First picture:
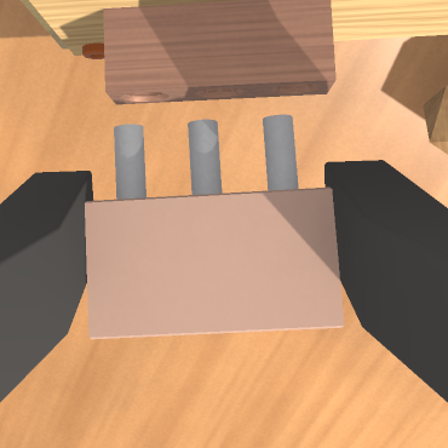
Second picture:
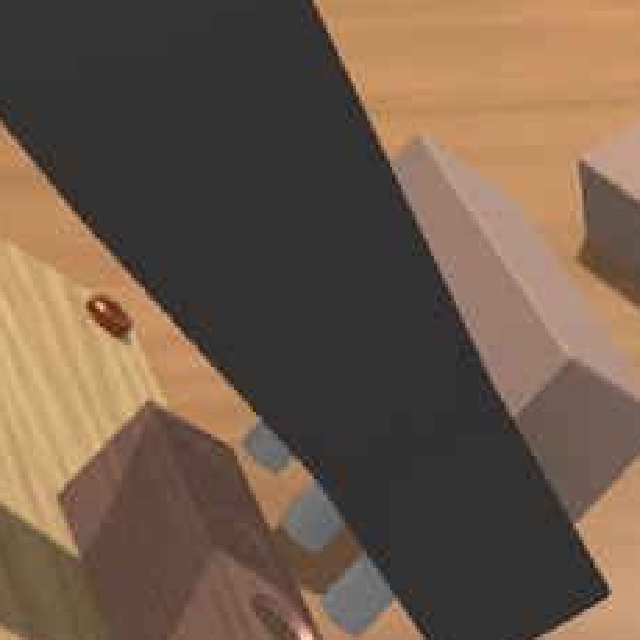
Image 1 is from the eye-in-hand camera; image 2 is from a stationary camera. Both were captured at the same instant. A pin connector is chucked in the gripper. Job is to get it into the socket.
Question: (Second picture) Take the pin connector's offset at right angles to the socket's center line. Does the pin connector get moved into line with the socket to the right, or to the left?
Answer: left
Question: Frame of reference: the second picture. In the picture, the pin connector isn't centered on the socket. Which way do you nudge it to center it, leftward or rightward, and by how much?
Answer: Leftward, 3 mm
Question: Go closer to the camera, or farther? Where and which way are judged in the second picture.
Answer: Farther.
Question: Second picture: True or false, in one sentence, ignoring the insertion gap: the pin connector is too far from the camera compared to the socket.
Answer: False, it is not too far from the camera.
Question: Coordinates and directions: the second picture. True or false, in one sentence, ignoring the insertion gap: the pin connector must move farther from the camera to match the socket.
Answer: True, it must move farther from the camera.
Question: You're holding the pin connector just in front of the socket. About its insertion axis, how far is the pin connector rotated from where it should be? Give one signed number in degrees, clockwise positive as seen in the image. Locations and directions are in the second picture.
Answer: +2°
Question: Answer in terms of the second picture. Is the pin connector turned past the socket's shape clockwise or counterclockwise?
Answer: clockwise
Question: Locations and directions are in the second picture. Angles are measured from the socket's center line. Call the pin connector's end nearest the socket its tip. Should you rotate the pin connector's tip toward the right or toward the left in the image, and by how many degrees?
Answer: Toward the left, 2°
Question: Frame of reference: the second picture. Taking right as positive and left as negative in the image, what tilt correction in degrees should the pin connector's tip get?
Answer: -2°
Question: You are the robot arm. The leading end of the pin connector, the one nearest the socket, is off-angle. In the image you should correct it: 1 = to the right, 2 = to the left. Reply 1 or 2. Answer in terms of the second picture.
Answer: 2
